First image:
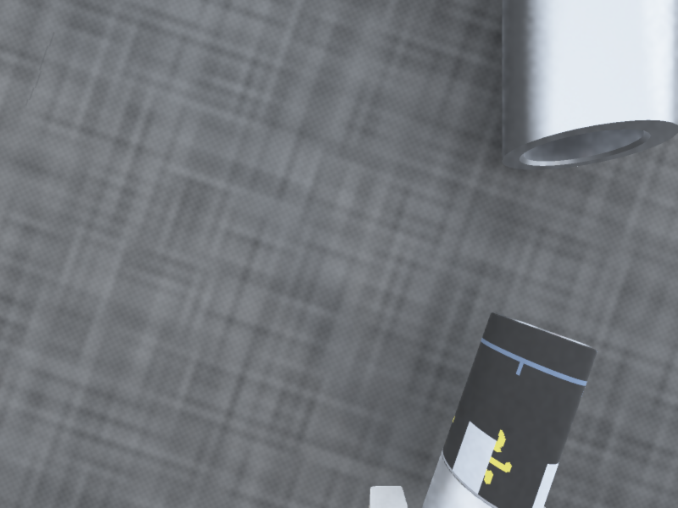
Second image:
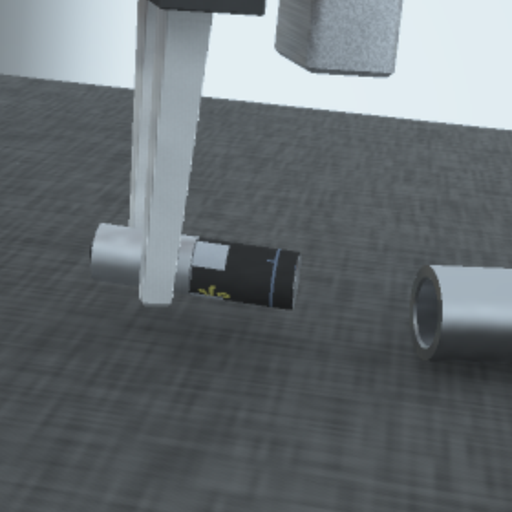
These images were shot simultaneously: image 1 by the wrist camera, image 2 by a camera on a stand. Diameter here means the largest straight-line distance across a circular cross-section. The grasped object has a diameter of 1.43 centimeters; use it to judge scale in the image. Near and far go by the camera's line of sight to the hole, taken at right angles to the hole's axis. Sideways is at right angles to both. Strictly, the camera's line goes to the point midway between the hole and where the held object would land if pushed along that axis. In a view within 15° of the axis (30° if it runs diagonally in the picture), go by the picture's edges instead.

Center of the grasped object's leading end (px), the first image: (539, 328)
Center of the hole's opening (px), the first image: (577, 150)
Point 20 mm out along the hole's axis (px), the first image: (577, 266)
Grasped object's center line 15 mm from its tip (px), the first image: (508, 417)
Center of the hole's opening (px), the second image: (425, 312)
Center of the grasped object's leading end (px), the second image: (296, 281)
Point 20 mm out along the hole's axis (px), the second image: (344, 309)
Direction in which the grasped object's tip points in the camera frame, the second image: [0.97, 0.13, -0.20]
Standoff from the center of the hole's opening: 29.7 mm
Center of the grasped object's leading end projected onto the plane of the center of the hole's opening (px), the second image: (415, 286)
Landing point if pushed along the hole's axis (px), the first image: (539, 142)

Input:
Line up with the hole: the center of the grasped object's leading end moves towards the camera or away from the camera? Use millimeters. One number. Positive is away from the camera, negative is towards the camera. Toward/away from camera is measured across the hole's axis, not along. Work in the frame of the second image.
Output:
-7.6

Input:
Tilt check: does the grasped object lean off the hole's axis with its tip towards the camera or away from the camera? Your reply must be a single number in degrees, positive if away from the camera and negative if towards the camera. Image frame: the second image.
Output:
-19

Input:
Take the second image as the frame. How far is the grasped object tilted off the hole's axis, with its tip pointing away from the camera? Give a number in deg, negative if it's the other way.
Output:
-19

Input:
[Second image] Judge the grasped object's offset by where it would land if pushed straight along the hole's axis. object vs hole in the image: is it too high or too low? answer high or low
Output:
high

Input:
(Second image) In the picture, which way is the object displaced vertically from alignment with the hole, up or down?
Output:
Up

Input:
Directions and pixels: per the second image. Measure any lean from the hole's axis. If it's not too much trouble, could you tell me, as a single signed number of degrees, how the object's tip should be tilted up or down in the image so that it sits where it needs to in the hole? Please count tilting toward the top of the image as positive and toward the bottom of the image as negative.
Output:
+6°

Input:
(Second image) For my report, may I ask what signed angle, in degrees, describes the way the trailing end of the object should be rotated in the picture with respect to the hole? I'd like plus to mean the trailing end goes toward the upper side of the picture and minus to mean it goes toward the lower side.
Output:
-6°
